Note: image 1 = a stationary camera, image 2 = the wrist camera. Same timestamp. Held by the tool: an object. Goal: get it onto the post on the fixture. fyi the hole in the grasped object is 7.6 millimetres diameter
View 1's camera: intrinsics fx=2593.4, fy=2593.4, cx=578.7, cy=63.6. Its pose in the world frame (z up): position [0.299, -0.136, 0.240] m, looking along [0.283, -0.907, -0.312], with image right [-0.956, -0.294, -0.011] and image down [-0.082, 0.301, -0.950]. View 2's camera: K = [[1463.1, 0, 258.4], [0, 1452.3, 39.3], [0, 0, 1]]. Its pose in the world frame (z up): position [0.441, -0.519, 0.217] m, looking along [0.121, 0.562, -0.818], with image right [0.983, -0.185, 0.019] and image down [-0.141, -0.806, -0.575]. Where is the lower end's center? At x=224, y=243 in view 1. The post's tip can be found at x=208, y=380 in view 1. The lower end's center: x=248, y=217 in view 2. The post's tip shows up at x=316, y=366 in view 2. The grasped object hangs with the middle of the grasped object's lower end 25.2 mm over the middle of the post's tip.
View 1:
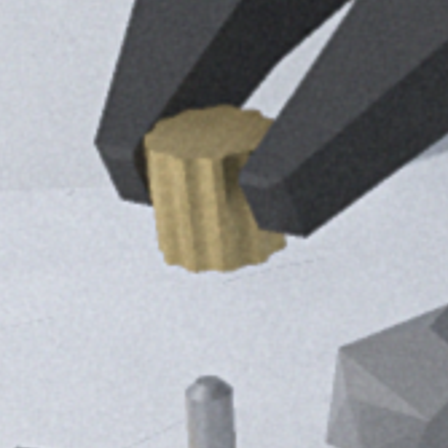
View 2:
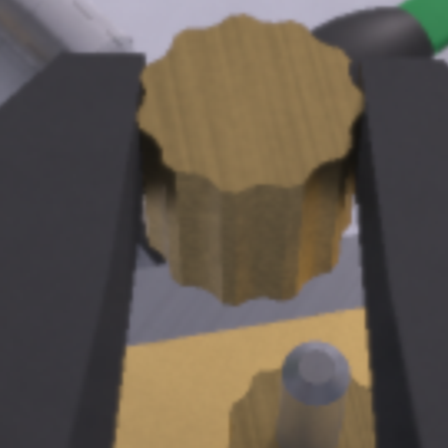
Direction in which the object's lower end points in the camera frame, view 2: [-0.02, 0.65, 0.76]
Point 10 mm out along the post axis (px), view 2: x=322, y=327
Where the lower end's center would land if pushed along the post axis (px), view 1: x=233, y=400
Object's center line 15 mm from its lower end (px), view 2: x=249, y=119
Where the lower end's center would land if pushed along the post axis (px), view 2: x=245, y=328
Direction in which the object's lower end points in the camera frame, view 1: [0.05, 0.92, 0.39]
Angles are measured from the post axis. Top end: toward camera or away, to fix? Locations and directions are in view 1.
away
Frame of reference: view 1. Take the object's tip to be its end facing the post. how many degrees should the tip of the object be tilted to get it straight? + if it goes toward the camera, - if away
+4°
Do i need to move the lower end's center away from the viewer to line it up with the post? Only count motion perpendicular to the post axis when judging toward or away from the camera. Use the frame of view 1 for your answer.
Yes
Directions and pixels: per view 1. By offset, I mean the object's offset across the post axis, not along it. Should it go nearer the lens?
No
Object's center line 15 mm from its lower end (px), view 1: x=213, y=150
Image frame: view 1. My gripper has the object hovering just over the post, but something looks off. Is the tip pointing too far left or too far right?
Too far right.
